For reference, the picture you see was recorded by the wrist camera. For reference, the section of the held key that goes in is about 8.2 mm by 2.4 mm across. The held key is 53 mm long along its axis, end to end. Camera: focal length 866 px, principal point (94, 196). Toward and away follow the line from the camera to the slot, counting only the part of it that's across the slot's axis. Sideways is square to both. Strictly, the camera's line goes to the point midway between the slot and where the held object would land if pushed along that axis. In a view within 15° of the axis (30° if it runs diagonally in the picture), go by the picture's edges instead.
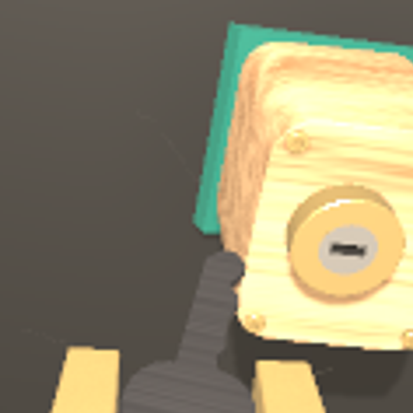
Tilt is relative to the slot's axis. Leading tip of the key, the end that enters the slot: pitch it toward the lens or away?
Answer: Away
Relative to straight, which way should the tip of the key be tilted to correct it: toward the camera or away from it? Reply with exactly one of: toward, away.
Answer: away
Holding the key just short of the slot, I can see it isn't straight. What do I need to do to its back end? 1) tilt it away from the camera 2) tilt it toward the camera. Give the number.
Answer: 2
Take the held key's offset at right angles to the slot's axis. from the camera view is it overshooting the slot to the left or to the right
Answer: to the left
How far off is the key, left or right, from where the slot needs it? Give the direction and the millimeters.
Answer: 24.5 mm left
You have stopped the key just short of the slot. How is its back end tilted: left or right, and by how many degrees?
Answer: Left, 18°
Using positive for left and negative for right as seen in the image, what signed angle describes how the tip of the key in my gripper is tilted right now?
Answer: -18°
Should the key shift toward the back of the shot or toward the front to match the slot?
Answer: Toward the back
